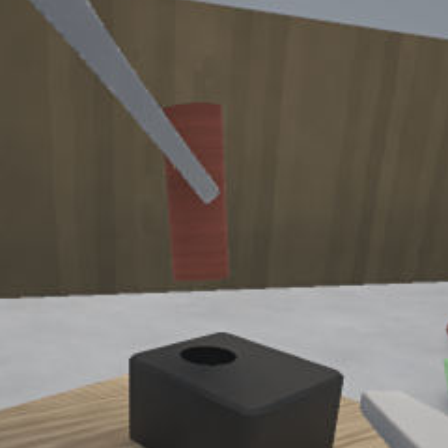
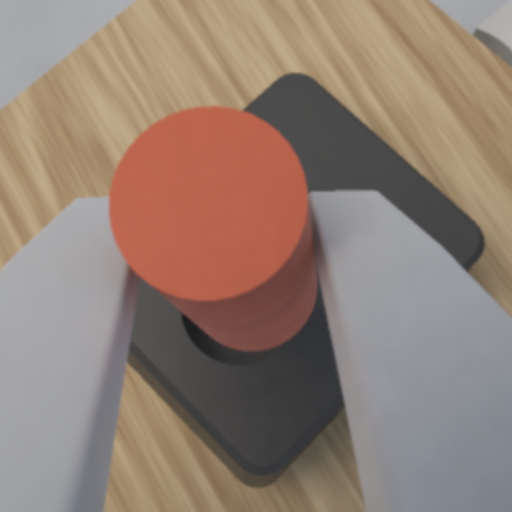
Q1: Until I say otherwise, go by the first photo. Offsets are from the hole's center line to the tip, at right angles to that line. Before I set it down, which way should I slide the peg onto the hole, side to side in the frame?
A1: Right
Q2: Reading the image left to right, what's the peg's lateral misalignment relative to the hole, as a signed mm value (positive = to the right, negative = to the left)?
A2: -3.6 mm
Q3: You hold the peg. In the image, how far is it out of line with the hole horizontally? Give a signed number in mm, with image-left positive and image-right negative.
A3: +3.6 mm
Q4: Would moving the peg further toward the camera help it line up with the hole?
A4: No
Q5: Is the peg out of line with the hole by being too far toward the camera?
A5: Yes
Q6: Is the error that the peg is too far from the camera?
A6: No
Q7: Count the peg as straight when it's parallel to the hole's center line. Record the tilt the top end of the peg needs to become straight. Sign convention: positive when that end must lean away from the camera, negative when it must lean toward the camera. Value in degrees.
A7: -6°
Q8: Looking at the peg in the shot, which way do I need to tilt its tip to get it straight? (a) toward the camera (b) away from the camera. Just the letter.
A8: b
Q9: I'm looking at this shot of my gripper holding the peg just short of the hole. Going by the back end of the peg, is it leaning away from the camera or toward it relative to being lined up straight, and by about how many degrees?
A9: Away from the camera, 6°
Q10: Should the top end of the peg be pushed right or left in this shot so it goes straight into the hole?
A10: Right.
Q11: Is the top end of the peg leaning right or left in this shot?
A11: Left.
